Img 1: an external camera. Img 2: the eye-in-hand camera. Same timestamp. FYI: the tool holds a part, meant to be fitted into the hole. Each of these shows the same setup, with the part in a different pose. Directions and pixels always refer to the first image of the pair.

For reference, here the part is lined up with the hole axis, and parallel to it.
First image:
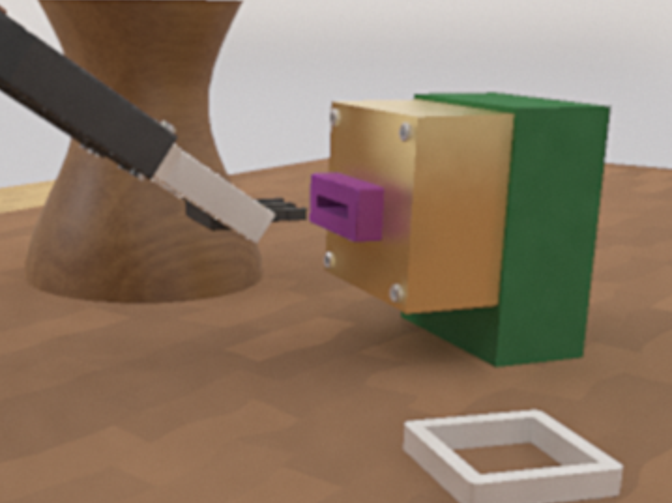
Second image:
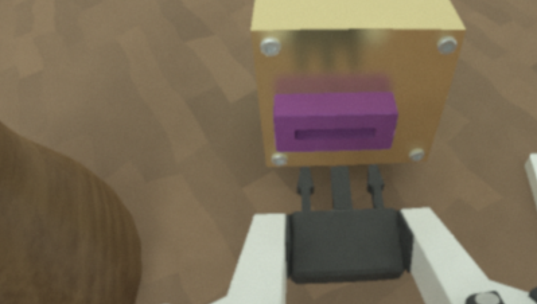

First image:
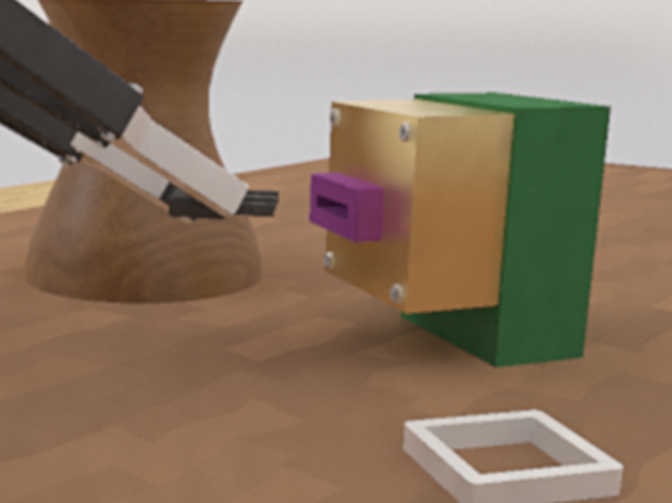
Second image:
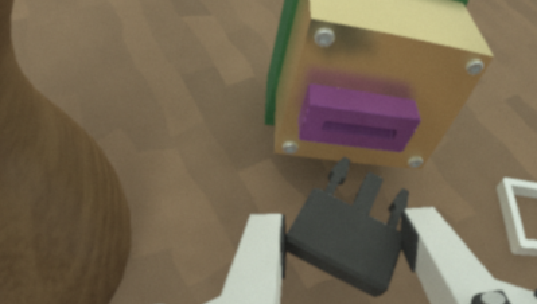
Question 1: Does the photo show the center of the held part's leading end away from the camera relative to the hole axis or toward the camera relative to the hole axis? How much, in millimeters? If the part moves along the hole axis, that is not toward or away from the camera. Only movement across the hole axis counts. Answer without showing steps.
1.7 mm toward
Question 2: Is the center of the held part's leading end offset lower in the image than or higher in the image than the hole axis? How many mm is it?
2.1 mm higher
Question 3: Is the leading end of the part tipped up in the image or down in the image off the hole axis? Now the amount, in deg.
5.8° down
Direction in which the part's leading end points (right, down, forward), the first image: [0.99, 0.06, -0.10]

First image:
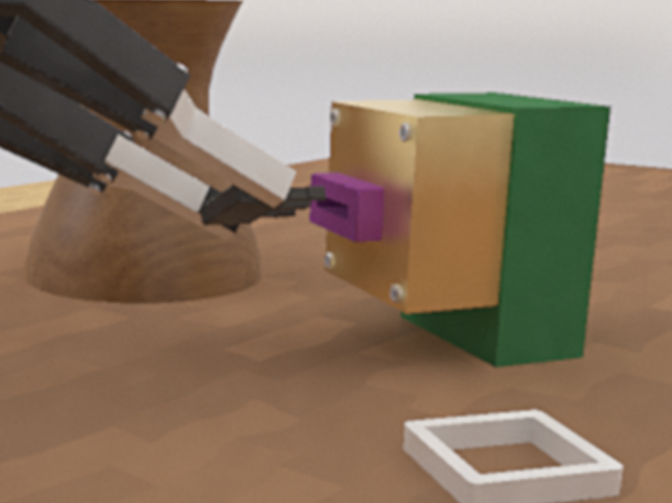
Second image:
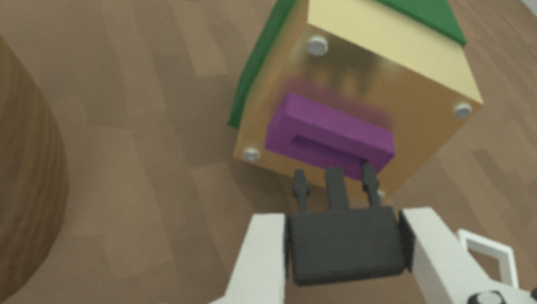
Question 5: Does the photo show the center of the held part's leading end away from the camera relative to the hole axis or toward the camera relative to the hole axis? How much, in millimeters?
0.3 mm toward
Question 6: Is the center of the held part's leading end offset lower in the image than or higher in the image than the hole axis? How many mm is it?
2.0 mm higher
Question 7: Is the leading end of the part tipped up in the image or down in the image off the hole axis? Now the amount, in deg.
1.2° down
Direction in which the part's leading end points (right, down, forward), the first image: [0.88, -0.09, 0.46]

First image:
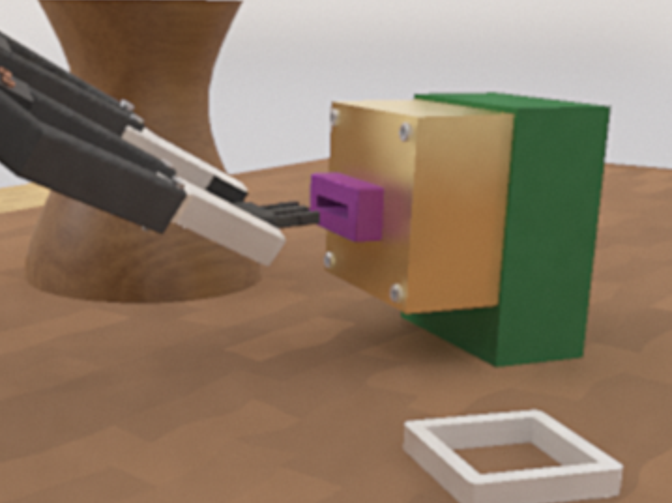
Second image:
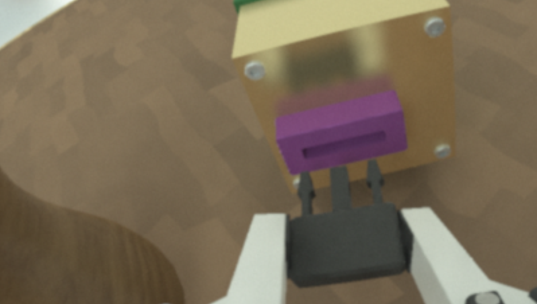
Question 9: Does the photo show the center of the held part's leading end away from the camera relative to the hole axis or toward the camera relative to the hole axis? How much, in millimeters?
3.3 mm away
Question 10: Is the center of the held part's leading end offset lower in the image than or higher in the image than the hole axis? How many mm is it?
1.4 mm lower
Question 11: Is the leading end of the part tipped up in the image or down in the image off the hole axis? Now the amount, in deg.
4.2° up
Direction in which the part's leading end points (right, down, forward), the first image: [0.96, -0.16, 0.25]
